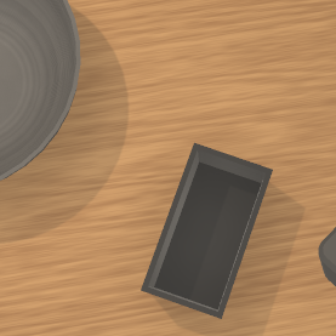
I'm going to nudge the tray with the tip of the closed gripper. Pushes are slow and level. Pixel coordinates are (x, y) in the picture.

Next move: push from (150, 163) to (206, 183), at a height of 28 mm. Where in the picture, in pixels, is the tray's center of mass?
(208, 233)

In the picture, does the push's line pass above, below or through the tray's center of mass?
Above it

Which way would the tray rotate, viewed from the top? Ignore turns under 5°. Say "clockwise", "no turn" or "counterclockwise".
clockwise
